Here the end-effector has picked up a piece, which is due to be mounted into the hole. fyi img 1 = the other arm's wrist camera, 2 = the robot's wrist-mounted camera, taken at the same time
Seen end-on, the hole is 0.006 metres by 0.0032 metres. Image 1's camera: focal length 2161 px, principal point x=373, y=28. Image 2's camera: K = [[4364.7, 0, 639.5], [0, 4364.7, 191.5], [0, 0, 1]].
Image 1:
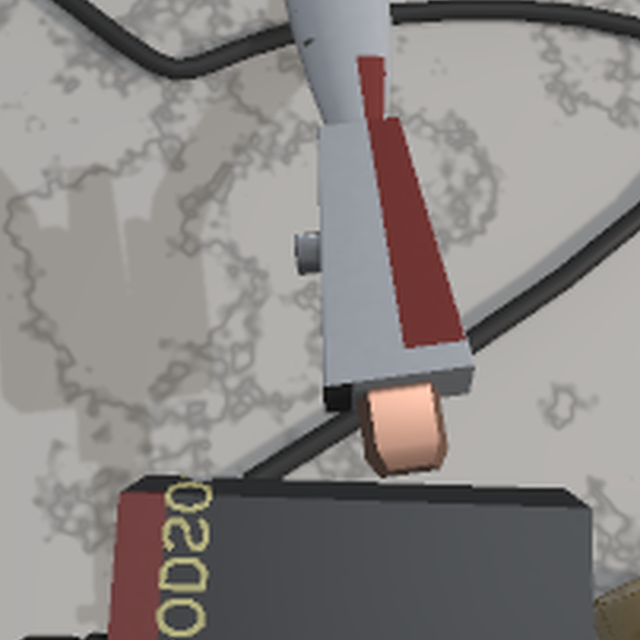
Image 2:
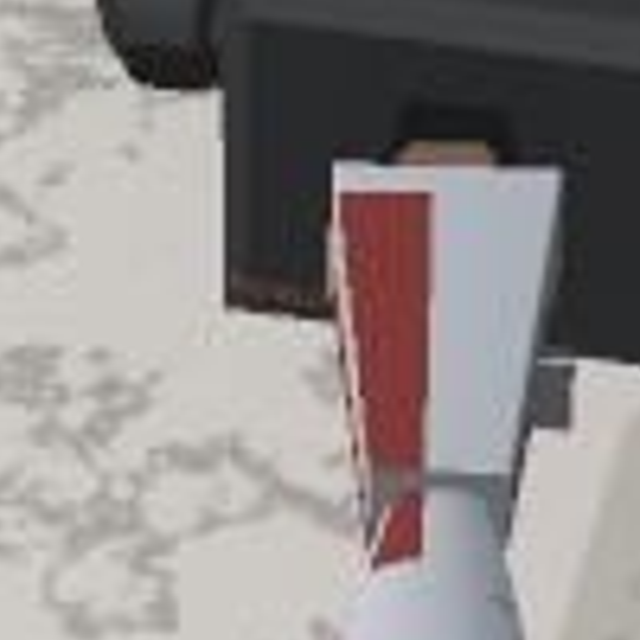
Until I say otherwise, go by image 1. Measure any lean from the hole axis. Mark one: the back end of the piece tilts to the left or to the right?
left
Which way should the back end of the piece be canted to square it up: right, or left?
It should be canted right.
